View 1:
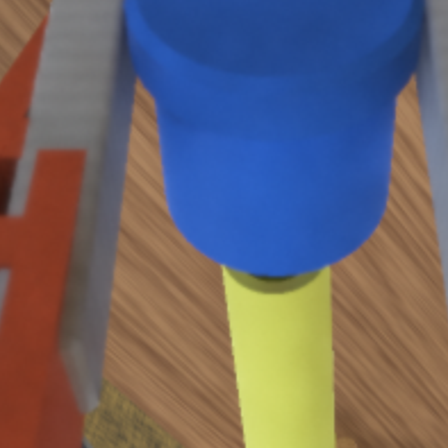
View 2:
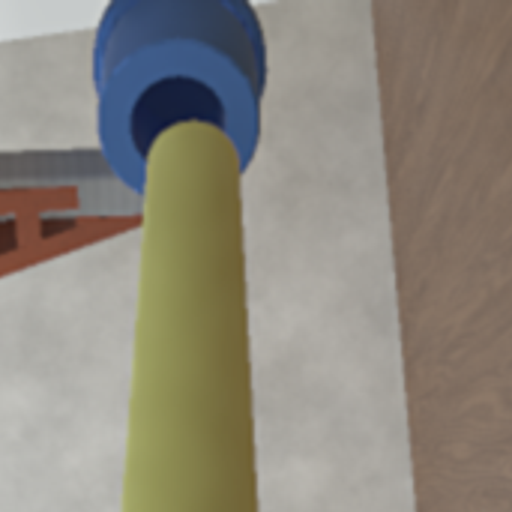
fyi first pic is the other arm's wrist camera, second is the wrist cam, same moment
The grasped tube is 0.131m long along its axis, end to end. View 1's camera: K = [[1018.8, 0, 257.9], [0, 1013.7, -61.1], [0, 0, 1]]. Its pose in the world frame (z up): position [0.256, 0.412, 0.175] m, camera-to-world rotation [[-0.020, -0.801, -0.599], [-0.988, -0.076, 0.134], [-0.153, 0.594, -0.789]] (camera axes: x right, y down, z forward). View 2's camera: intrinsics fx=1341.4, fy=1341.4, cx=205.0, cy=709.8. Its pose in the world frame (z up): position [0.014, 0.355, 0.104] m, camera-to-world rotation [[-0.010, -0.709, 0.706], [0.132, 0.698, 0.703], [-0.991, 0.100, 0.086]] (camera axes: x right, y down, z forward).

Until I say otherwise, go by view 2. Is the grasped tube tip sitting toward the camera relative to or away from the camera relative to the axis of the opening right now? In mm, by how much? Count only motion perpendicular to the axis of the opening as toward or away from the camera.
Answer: Away, 0.3 mm
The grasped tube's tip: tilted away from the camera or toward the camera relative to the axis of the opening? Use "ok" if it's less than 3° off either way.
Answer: ok
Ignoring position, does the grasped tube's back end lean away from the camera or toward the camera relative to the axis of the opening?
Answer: Toward
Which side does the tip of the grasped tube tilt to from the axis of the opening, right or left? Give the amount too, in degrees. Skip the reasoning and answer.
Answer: 0°
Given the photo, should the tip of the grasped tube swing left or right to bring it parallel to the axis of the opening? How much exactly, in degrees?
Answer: 0°
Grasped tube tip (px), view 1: (274, 246)
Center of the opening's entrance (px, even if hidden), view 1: (276, 183)
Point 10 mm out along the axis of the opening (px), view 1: (277, 250)
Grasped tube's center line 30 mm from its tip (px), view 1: (287, 406)
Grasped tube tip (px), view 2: (193, 169)
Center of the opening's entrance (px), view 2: (178, 126)
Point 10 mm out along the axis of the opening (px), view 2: (178, 160)
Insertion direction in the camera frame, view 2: [-0.01, -0.71, 0.71]
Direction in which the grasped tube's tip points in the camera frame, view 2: [0.00, -0.68, 0.73]
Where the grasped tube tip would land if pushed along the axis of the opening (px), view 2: (193, 128)
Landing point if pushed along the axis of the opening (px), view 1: (273, 167)
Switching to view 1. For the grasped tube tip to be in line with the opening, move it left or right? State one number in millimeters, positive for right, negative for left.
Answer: +0.3
